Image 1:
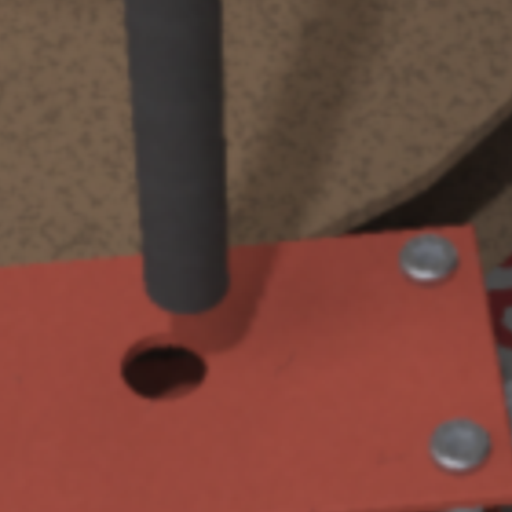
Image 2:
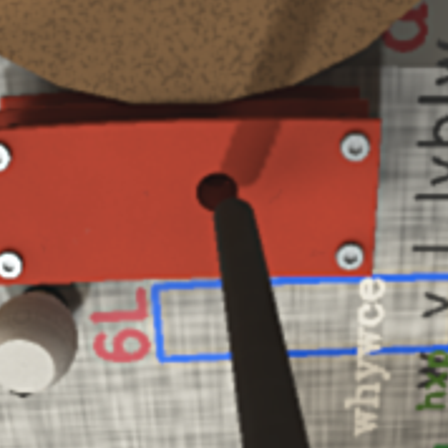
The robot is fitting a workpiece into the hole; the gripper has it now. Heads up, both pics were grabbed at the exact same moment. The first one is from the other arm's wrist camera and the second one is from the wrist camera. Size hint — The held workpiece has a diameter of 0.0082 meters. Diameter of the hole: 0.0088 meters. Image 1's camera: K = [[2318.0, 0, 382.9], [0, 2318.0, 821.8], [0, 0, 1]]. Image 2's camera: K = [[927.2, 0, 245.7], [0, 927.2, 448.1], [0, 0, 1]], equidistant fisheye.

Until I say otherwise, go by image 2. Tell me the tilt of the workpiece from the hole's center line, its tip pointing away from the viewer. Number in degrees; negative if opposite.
0
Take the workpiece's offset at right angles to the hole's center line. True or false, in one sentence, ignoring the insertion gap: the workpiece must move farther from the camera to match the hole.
False, it must not move farther from the camera.
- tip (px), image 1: [186, 282]
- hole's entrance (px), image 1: [164, 366]
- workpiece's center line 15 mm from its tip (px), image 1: [181, 166]
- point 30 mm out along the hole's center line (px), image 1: [136, 143]
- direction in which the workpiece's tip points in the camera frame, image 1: [-0.04, 0.49, 0.87]
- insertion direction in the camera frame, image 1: [0.00, 0.49, 0.87]
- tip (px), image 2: [234, 217]
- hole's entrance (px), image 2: [217, 192]
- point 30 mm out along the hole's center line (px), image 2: [218, 247]
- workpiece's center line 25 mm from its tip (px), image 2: [243, 268]
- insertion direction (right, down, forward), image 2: [-0.03, -0.57, 0.82]
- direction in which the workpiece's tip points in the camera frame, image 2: [-0.08, -0.57, 0.82]
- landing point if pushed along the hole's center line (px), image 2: [232, 196]
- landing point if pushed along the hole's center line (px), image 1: [196, 370]
